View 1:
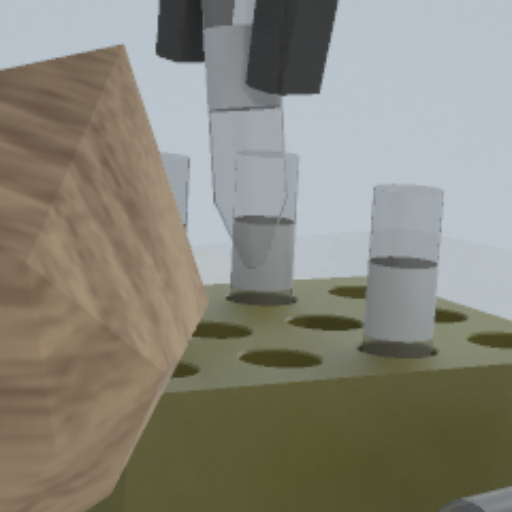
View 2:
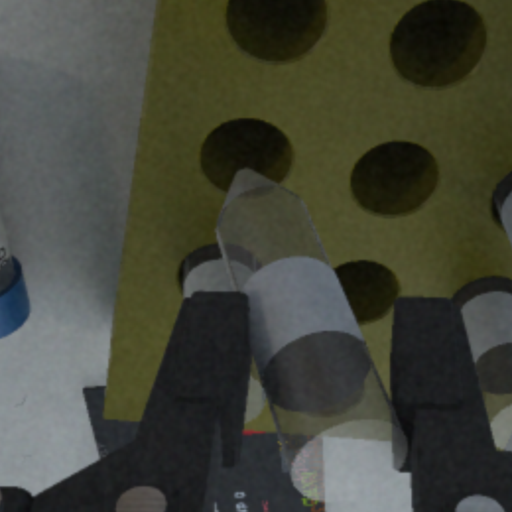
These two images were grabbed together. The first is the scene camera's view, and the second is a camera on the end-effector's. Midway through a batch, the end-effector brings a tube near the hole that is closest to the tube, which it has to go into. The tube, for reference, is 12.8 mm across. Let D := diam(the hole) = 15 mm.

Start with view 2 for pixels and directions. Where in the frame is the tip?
[245, 177]
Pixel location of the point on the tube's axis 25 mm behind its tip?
[286, 288]
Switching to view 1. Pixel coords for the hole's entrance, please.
[280, 358]
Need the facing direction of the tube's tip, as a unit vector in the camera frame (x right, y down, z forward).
[0.06, 0.98, 0.19]
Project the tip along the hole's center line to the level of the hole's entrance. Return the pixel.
[249, 363]
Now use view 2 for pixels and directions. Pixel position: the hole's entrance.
[246, 159]
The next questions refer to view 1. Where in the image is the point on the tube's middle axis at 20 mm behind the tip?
[247, 149]
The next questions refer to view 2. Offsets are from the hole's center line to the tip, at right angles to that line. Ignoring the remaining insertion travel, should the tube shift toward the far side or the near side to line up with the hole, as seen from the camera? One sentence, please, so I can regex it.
It should shift toward the far side.
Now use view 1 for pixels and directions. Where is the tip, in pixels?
[254, 267]
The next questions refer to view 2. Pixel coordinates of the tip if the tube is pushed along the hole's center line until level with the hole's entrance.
[241, 116]
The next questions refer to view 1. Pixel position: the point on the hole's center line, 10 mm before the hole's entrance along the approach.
[283, 302]
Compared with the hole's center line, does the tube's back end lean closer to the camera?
no
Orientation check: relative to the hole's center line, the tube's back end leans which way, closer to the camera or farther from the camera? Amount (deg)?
8 deg farther
